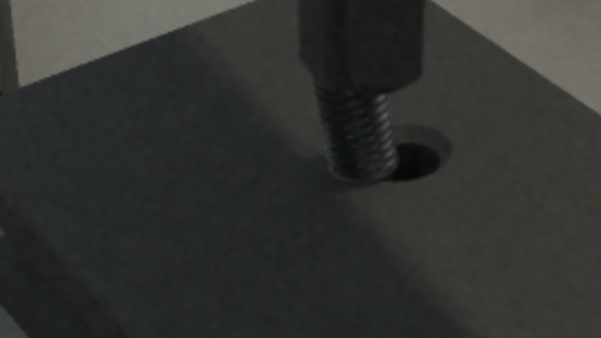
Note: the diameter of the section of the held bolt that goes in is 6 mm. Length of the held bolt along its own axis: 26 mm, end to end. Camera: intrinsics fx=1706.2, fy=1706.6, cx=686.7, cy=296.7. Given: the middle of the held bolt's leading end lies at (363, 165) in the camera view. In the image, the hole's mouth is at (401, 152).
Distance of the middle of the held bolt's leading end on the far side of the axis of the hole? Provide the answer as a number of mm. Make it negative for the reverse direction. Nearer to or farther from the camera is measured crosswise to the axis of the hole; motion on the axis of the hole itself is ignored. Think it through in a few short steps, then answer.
Tip at (363, 165), hole at (401, 152)
Gap along the axis ≈ 0.3 mm
Pushed straight in, it lands at (363, 167)
Its miss has a component of 10.1 px towards the camera
Scale that way ≈ 6.71 px/mm
Offset = 10.1 / 6.71 = 1.5 mm
So: -1.5

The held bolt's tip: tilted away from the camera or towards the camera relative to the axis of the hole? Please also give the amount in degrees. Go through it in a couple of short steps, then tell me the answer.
Tip at (363, 165)
10 mm back along its center line: (348, 65)
If it were straight, that would be at (347, 62)
The difference has a component of 2.5 px towards the camera
At about 6.53 px/mm, that's 2.5 / 6.53 = 0.4 mm
Its tail end leans asin(0.4 / 10) = 2° that way, so its tip points away from the camera
So: Away, 2 degrees

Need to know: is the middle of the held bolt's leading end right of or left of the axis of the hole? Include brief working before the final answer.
Tip at (363, 165), hole at (401, 152)
Gap along the axis ≈ 0.3 mm
Pushed straight in, it lands at (363, 167)
Its miss has a component of 39.7 px left
Scale that way ≈ 12.0 px/mm
Offset = 39.7 / 12.0 = 3.3 mm
So: Left

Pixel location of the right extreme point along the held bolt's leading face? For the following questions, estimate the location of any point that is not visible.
(398, 160)

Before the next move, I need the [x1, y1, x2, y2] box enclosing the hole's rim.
[365, 131, 438, 173]

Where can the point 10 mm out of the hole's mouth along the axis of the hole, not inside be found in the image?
(388, 50)

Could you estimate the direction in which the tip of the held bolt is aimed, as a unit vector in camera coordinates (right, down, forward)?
[-0.01, 0.75, 0.66]

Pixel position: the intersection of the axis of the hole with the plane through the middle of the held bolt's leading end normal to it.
(401, 150)

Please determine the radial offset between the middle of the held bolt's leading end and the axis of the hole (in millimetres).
3.6 mm
